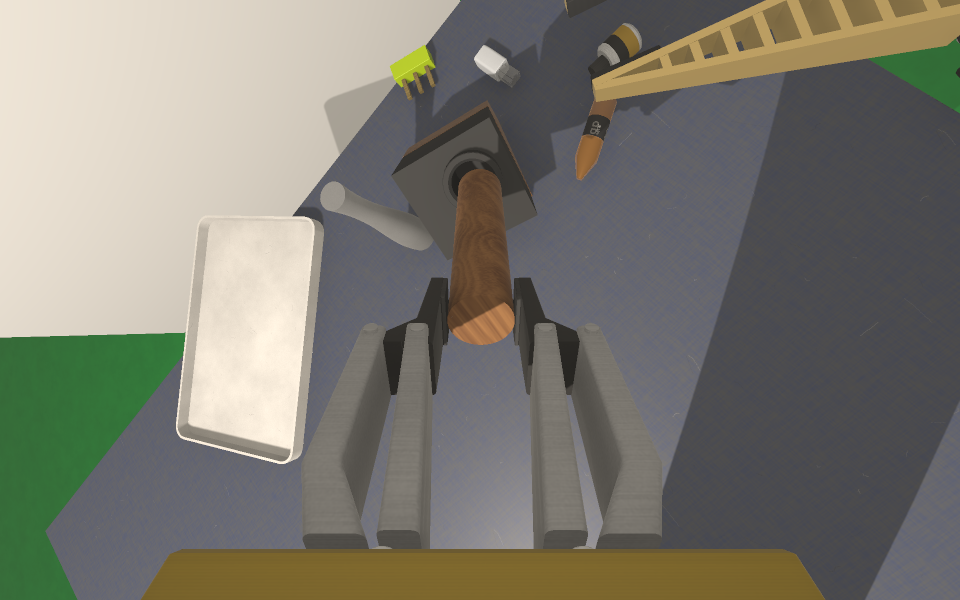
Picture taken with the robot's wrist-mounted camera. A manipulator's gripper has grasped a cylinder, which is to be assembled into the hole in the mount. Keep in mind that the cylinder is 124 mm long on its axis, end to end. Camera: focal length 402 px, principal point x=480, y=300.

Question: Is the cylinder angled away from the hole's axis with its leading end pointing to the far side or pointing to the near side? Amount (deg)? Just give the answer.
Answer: 7.3 deg to the near side
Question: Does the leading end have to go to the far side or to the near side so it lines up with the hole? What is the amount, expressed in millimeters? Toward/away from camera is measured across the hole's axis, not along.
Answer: 3 mm to the near side
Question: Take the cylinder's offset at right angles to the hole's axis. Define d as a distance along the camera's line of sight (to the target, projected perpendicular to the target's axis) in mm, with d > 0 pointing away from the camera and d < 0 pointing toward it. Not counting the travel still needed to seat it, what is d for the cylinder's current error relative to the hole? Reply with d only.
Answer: 3
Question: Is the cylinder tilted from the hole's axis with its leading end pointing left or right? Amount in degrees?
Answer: 0.4 deg left
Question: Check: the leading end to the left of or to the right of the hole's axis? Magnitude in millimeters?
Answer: 5 mm right
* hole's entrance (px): x=472, y=183
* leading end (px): x=479, y=189
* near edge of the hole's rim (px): x=473, y=161
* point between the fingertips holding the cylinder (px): x=480, y=301
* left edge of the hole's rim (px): x=451, y=183
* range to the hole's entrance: 27.1 cm
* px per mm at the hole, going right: 1.5
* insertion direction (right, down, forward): [0.00, -0.54, 0.84]
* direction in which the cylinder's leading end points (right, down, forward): [0.00, -0.65, 0.76]
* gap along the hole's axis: 3 mm
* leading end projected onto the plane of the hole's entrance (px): x=479, y=188
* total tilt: 7.3 deg
